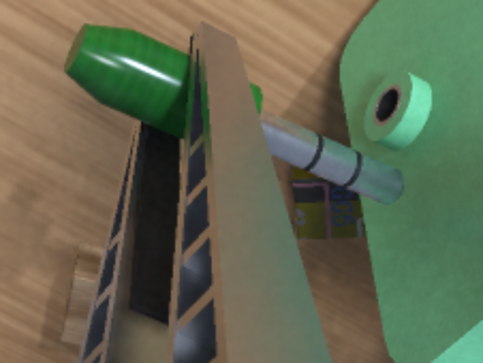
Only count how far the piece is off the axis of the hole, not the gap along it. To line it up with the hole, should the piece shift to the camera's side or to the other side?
the other side

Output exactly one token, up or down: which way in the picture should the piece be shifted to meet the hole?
up

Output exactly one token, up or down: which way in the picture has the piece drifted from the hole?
down

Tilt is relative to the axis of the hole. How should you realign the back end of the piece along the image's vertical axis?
Tilt it up

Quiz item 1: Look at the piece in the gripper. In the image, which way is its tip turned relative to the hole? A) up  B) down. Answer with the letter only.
A

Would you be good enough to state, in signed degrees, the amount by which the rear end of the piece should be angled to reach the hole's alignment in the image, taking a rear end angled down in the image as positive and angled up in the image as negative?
-2°
